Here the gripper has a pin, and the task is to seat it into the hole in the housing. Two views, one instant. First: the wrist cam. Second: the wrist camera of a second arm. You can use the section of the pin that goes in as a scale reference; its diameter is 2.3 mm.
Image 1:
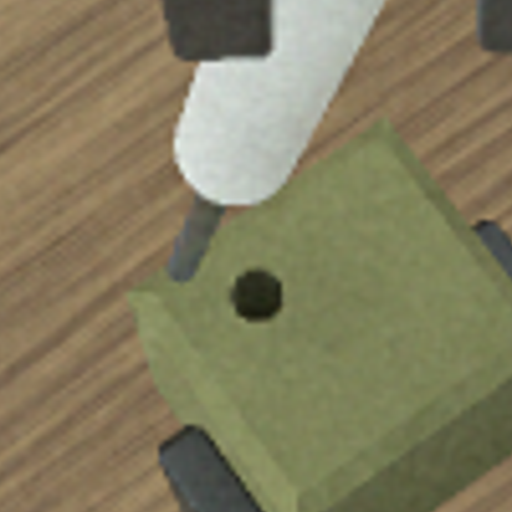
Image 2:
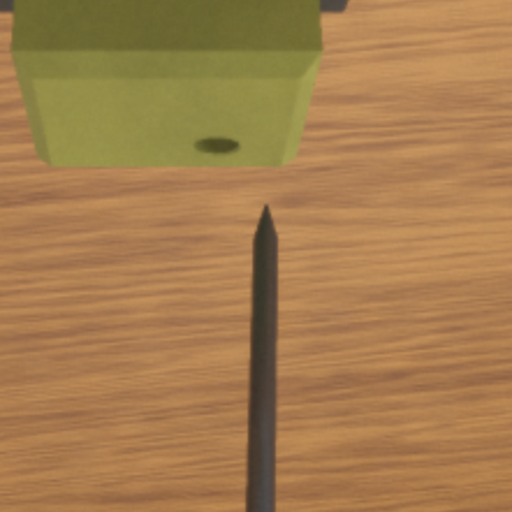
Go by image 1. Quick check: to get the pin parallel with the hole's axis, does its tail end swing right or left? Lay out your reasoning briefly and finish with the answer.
Leading end at (177, 276)
50 mm back along its center line: (251, 111)
If it were straight, that would be at (111, 21)
The difference has a component of 117.4 px right
At about 16.91 px/mm, that's 117.4 / 16.91 = 6.9 mm
Its tail end leans asin(6.9 / 50) = 8° that way, so its leading end points left
=> left
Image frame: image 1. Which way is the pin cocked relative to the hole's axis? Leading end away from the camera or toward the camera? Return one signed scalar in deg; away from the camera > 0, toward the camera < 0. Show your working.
Leading end at (177, 276)
50 mm back along its center line: (251, 111)
If it were straight, that would be at (111, 21)
The difference has a component of 111.2 px toward the camera
At about 15.6 px/mm, that's 111.2 / 15.6 = 7.1 mm
Its tail end leans asin(7.1 / 50) = 8° that way, so its leading end points away from the camera
=> 8
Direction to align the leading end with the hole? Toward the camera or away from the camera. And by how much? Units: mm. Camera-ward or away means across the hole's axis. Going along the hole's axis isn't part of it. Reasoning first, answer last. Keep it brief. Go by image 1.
Image 1: leading end at (177, 276), hole at (257, 294)
Image 2: leading end at (266, 205), hole at (215, 147)
Let g be the gap along the axis, d the offset away from image 1's camera, and s the offset to the right in image 1
s ≈ -5.7 mm
In image 1 it looks 2.4 mm out along the axis: 0.3 g + 0.95 d + 0.04 s = 2.4
In image 2 it looks 5.4 mm out along the axis: 0.93 g + 0.34 d - 0.16 s = 5.4
Solving: g = 4.3 mm, d = 1.4 mm
=> toward, 1.4 mm
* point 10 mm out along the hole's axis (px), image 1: (250, 254)
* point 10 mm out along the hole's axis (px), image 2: (218, 254)
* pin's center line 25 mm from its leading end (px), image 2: (260, 486)
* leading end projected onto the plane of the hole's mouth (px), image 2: (264, 161)
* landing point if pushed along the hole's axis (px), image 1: (182, 293)
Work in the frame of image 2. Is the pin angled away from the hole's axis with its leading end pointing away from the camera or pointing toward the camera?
away
